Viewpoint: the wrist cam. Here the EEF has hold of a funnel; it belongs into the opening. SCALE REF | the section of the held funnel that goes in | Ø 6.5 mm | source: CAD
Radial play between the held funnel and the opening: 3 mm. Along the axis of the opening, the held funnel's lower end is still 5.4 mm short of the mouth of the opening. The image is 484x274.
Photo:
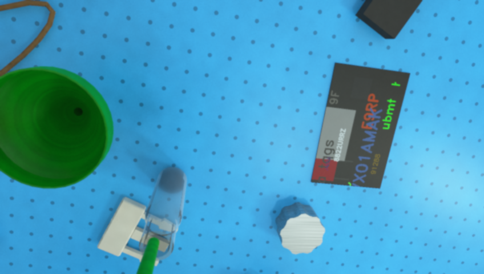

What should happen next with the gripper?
Swing the funnel's rear end 2° toward the camera, pivoting on its tip. Shift the funnel 5.3 mm away from the camera. Then slide it straight in.

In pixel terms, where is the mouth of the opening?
(156, 246)

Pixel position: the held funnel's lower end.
(153, 242)

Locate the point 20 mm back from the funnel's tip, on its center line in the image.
(144, 272)

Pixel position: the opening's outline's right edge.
(169, 248)

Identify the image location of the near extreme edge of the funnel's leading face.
(154, 237)

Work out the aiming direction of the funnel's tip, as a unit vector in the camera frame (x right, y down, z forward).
[-0.07, -0.31, 0.95]

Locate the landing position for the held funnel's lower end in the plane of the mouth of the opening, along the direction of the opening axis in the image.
(155, 235)

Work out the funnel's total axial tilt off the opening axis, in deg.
3°

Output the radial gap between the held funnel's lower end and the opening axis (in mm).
5.6 mm
